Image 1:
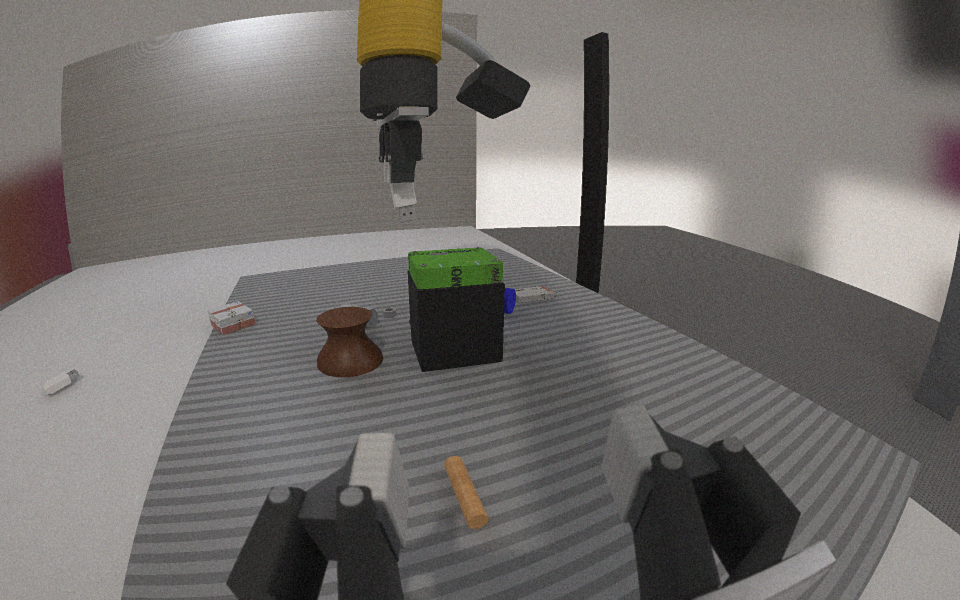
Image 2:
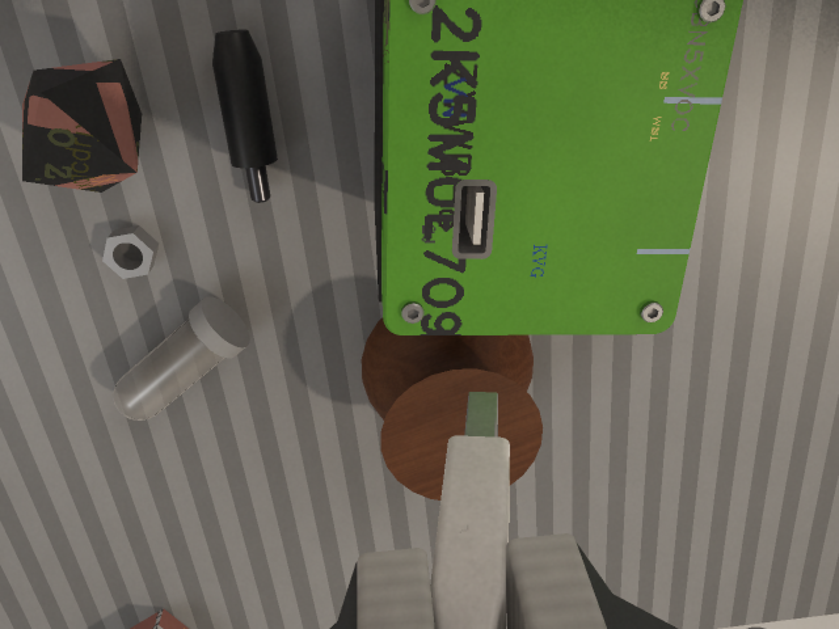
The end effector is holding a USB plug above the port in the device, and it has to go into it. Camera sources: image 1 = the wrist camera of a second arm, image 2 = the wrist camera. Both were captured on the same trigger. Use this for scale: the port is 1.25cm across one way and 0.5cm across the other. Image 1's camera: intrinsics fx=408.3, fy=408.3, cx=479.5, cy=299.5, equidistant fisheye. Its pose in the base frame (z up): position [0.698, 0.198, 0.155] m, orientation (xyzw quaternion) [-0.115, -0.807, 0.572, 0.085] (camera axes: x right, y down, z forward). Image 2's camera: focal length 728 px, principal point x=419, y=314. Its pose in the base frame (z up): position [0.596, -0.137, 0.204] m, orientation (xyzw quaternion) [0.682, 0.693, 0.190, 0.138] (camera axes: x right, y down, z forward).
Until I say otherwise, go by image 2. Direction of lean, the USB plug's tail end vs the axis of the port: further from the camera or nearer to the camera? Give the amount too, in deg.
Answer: 4 deg further
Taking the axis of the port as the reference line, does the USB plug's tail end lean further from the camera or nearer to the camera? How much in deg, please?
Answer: 4 deg further
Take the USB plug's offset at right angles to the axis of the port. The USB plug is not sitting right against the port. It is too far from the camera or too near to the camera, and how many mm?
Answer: Too far from the camera, by 21.9 mm.
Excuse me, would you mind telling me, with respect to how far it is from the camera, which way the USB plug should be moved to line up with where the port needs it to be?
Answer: Nearer the camera
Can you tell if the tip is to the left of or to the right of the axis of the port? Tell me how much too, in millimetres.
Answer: 8.4 mm left
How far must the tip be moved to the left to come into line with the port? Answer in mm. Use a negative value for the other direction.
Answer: -8.4
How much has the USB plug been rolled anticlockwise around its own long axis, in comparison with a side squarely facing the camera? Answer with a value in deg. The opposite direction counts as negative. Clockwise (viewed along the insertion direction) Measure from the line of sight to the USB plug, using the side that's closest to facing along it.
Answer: +4
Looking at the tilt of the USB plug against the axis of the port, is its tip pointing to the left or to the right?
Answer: Right
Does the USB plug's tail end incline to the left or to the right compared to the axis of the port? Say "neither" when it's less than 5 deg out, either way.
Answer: Left
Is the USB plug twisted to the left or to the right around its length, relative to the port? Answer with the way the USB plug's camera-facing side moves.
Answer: Left
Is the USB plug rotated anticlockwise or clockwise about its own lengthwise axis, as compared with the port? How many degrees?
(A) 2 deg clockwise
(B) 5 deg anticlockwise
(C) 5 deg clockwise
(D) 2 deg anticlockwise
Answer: B
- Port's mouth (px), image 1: x=438, y=253
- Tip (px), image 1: x=408, y=221
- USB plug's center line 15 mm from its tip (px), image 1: x=404, y=202
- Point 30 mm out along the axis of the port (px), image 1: x=438, y=216
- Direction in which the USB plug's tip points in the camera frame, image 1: [0.18, 0.97, 0.19]
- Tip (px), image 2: x=483, y=420
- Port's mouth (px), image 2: x=474, y=220
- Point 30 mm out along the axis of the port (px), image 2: x=503, y=292
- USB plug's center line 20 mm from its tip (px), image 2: x=476, y=520
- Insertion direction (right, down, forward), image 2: [-0.07, -0.45, 0.89]
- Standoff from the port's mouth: 27.6 mm
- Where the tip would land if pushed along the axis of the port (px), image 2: x=462, y=336
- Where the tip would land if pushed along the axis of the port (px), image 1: x=409, y=255
